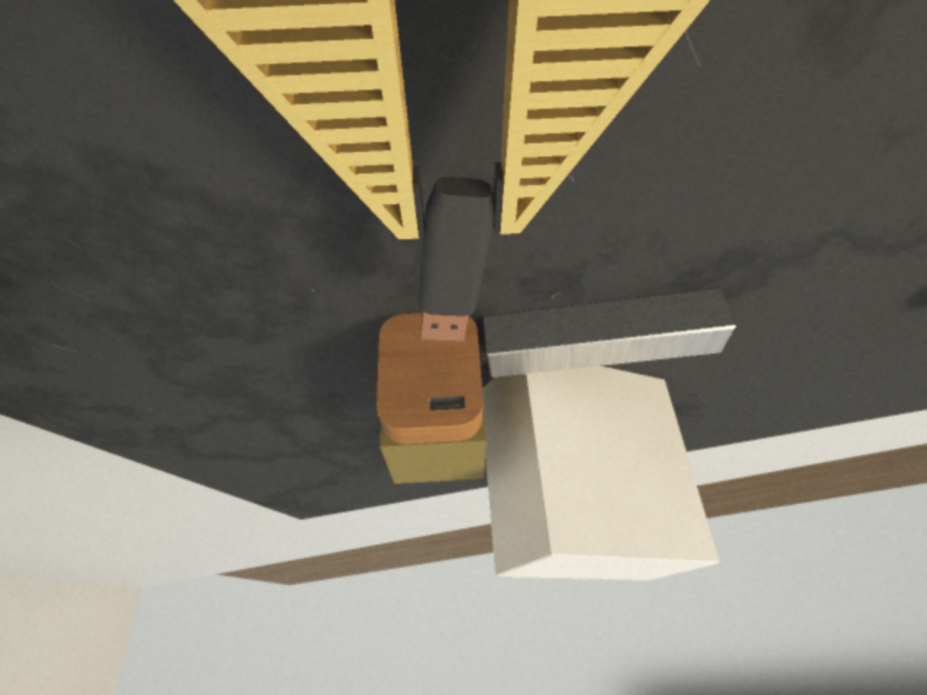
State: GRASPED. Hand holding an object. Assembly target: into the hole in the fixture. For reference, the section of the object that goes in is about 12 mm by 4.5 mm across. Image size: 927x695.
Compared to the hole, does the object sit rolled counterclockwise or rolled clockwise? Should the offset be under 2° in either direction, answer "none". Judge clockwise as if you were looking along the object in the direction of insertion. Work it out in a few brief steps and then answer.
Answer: Across its leading end, its midline runs from (420, 333) to (463, 335)
Matched to the hole, that would run from (420, 333) to (463, 335)
So it's rolled about 0°
=> none

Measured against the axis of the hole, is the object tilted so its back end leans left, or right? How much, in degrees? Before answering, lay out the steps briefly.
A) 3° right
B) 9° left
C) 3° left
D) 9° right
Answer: Leading end at (442, 334)
30 mm back along its center line: (454, 249)
If it were straight, that would be at (436, 263)
The difference has a component of 20.0 px right
At about 4.24 px/mm, that's 20.0 / 4.24 = 4.7 mm
Its back end leans asin(4.7 / 30) = 9° that way, so its leading end points left
=> D

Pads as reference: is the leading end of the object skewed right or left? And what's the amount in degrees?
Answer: 9° left

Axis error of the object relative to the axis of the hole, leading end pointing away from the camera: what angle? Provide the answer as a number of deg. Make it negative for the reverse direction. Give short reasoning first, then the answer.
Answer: If it were straight, the object would be seen about 34° from end-on
It's seen about 43° from end-on
Its back end leans 43 - 34 = 9° away from the camera, so its leading end points towards the camera
=> -9

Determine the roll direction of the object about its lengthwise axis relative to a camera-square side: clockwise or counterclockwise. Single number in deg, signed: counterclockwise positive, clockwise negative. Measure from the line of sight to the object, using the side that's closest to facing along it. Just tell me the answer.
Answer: 8
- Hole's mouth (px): (447, 403)
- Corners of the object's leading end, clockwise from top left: (420, 328), (462, 329), (463, 341), (420, 339)
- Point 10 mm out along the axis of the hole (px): (446, 389)
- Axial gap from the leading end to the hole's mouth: 41.3 mm
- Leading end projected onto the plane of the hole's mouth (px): (447, 400)
